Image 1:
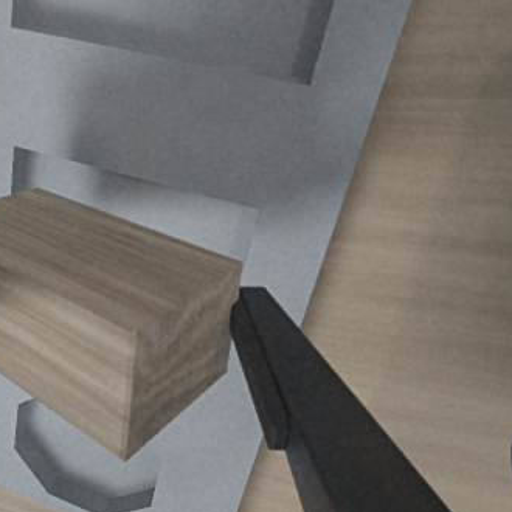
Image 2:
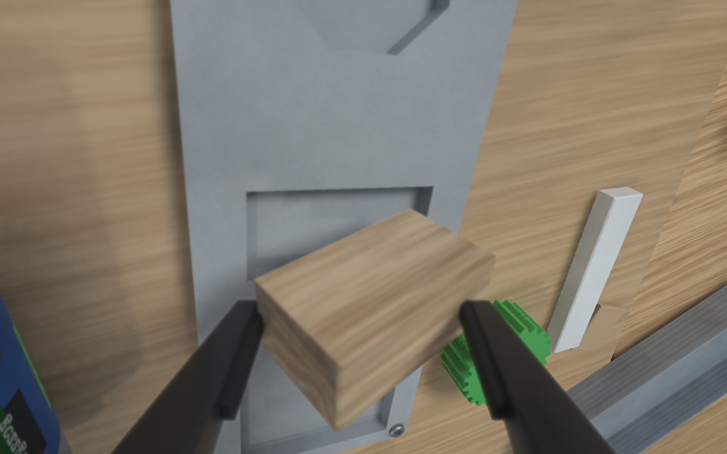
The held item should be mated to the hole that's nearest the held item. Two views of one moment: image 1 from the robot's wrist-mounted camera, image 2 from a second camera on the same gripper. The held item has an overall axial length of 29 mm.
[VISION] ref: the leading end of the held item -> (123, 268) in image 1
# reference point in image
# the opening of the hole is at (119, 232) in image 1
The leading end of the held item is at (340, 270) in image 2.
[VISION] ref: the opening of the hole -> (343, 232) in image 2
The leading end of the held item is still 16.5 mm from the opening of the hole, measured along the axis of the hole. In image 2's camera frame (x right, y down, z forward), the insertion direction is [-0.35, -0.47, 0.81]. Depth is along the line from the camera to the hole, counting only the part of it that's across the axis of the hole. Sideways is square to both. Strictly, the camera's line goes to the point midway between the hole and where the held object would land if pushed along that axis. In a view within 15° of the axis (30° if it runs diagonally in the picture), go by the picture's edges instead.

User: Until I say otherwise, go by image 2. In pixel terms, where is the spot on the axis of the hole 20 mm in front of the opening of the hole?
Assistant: (367, 269)

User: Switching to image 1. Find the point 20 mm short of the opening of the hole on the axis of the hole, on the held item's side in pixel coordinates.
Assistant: (87, 276)

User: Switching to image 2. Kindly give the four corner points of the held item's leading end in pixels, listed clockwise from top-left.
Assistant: (255, 278), (406, 209), (399, 264), (263, 341)

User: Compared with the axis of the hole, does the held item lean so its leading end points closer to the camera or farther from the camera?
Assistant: closer

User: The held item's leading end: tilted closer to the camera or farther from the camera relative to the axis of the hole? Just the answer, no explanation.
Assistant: closer

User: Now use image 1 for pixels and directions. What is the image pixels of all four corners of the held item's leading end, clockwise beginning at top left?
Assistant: (41, 189), (241, 263), (225, 366), (39, 273)

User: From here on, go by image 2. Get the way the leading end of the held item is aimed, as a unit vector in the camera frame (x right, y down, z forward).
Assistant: [-0.67, -0.44, 0.60]

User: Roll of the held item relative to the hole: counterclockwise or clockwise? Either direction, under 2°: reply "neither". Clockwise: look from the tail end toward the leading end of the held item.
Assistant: counterclockwise

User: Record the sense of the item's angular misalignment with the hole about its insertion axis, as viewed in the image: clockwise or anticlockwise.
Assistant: anticlockwise

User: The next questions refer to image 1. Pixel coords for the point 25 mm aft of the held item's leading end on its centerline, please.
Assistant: (26, 316)

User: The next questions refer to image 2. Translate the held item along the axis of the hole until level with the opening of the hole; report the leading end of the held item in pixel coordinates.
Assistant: (323, 239)

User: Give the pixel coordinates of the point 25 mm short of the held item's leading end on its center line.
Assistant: (411, 327)

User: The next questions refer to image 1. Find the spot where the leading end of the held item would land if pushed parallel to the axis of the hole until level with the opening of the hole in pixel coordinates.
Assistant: (146, 233)

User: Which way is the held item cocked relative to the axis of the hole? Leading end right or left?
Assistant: right
